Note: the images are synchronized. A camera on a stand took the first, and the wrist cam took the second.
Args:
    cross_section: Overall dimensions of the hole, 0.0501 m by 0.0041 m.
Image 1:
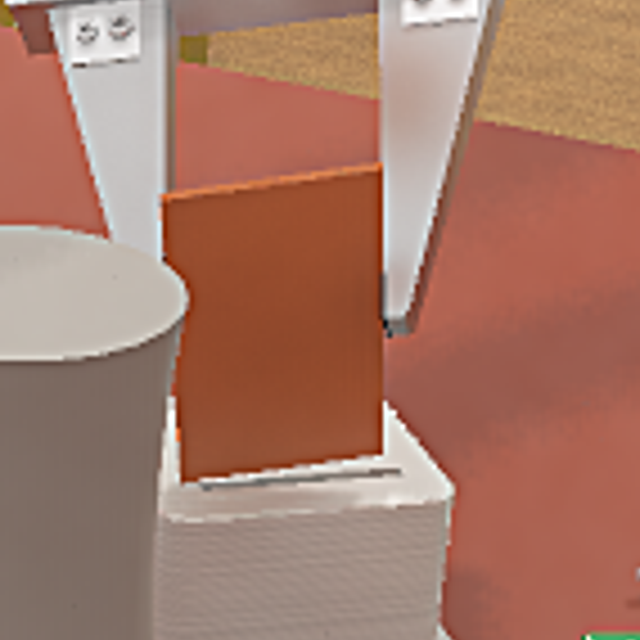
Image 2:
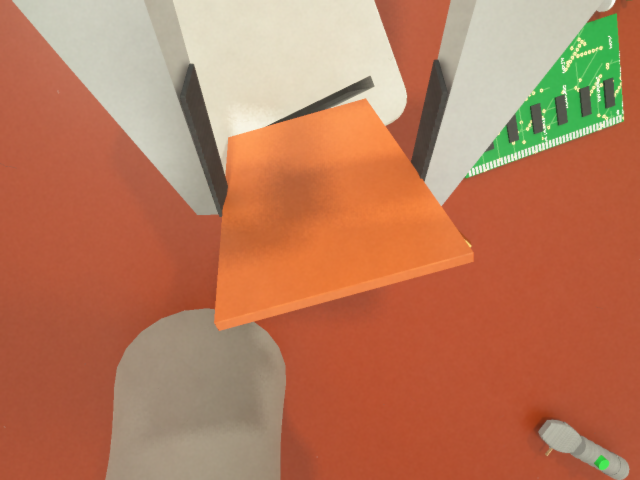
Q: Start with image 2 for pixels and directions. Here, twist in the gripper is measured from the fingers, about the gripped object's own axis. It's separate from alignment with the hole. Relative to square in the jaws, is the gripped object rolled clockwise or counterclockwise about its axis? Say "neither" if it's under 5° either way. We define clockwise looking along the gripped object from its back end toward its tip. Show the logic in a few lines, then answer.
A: Across its tip, its midline runs from [229, 140] to [366, 101]
Square in the fingers, that would run from [225, 125] to [367, 116]
So it's rolled about 12° counterclockwise
So: Counterclockwise
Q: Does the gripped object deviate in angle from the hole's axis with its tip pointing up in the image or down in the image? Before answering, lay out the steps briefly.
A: Tip at [297, 120]
50 mm back along its center line: [317, 194]
If it were straight, that would be at [331, 122]
The difference has a component of 72.6 px down in the image
At about 4.23 px/mm, that's 72.6 / 4.23 = 17.2 mm
Its back end leans asin(17.2 / 50) = 20° that way, so its tip points up in the image
So: Up
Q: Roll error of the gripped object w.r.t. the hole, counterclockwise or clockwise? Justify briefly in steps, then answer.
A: Across its tip, its midline runs from [229, 140] to [366, 101]
Matched to the hole, that would run from [233, 148] to [364, 92]
So it's rolled about 8° clockwise
So: Clockwise
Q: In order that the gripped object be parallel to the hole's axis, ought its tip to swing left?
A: Yes
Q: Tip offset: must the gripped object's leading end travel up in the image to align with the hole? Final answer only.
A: Yes
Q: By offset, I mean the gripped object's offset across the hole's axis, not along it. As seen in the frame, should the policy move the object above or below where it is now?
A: Above
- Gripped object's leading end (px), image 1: [280, 466]
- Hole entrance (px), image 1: [301, 479]
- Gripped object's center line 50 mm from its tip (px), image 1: [275, 307]
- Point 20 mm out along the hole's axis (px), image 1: [308, 402]
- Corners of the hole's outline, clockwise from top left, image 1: [198, 483], [396, 467], [402, 475], [203, 490]
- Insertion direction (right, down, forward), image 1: [-0.04, 0.85, 0.53]
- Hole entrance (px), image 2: [309, 111]
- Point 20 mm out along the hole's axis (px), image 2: [321, 110]
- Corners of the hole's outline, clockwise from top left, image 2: [242, 137], [370, 75], [374, 86], [247, 148]
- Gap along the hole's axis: 4.1 mm
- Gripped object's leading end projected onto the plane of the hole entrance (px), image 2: [295, 120]
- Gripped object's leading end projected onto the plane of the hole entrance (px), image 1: [279, 482]
